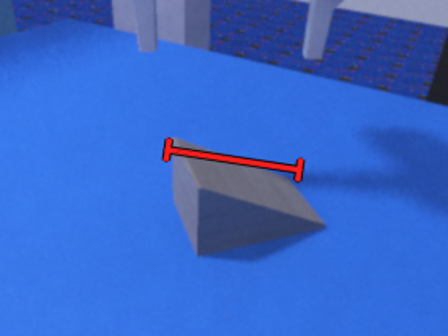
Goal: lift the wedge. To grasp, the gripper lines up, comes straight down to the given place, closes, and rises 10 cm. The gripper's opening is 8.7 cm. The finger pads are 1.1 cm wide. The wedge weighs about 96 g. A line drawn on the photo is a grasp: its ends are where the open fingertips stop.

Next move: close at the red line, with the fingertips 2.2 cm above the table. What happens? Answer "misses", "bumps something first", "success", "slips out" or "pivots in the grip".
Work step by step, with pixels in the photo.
Open fingertips: (167, 149) and (299, 169)
Way in: clear.
The fingers overlap it by 0.5 cm from their tips.
They meet a corner or a slope.
That's too steep for friction to hold.
Answer: slips out
